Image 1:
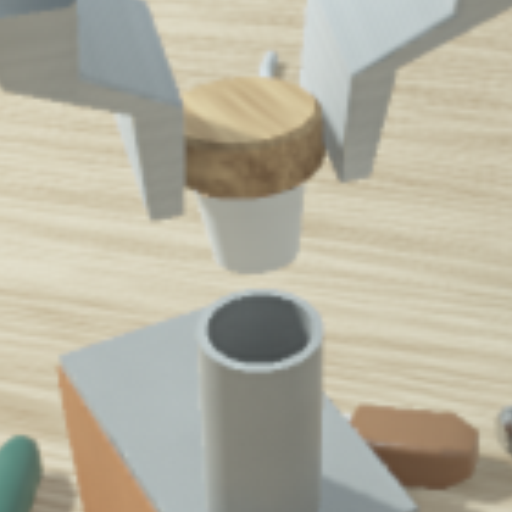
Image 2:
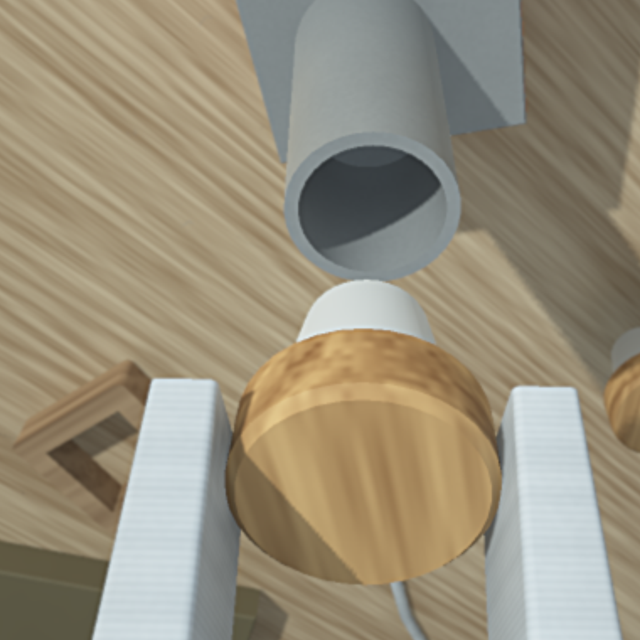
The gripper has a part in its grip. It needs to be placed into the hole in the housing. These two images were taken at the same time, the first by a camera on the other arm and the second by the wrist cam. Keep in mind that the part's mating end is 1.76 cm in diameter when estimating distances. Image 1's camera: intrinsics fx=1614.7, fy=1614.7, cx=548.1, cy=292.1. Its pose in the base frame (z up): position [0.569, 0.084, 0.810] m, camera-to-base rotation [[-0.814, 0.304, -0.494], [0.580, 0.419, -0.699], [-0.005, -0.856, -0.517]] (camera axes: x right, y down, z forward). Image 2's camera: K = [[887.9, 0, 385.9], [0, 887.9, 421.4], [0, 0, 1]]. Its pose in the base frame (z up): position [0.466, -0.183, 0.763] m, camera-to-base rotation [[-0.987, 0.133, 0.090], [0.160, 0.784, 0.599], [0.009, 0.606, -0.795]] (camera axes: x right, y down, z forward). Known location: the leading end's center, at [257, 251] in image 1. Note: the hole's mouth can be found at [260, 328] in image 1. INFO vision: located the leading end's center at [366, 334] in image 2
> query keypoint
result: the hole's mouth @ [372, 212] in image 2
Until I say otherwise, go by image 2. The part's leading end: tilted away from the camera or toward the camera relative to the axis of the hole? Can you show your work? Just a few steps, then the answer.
Leading end at [366, 334]
20 mm back along its center line: [364, 454]
If it were straight, that would be at [371, 474]
The difference has a component of 19.2 px toward the camera
At about 6.75 px/mm, that's 19.2 / 6.75 = 2.8 mm
Its tail end leans asin(2.8 / 20) = 8° that way, so its leading end points away from the camera
Answer: Away
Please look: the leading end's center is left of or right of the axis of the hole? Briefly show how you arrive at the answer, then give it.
Leading end at [366, 334], hole at [372, 212]
Gap along the axis ≈ 19.3 mm
Pushed straight in, it lands at [363, 230]
Its miss has a component of 10.1 px left
Scale that way ≈ 8.04 px/mm
Offset = 10.1 / 8.04 = 1.3 mm
Answer: Left
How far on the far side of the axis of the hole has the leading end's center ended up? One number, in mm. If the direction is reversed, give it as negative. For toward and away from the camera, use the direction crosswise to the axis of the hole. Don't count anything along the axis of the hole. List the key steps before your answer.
Image 2: leading end at [366, 334], hole at [372, 212]
Image 1: leading end at [257, 251], hole at [260, 328]
Let g be the gap along the axis, d the offset away from image 2's camera, and s the offset to the right in image 2
s ≈ -1.3 mm
In image 2 it looks 13.1 mm out along the axis: 0.57 g + 0.82 d + 0.01 s = 13.1
In image 1 it looks 12.6 mm out along the axis: 0.75 g - 0.63 d + 0.21 s = 12.6
Solving: g = 19.3 mm, d = 2.6 mm
Answer: 2.6
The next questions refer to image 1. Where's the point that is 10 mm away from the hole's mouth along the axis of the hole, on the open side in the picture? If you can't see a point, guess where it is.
[259, 284]
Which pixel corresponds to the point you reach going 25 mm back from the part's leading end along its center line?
[242, 115]
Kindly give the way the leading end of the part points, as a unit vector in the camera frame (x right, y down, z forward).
[-0.01, 0.84, 0.55]
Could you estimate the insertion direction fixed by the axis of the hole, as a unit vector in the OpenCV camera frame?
[-0.10, 0.77, 0.64]
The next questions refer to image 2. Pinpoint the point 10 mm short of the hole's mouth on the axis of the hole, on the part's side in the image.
[375, 262]
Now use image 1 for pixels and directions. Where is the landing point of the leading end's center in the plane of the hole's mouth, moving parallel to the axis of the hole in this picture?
[258, 339]
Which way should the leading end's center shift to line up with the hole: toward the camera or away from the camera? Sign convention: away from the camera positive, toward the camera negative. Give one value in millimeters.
2.9
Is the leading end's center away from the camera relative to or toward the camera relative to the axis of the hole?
Toward
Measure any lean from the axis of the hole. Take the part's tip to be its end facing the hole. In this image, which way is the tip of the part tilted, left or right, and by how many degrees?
Right, 4 degrees
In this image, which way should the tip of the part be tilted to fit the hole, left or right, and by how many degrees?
Left, 4 degrees
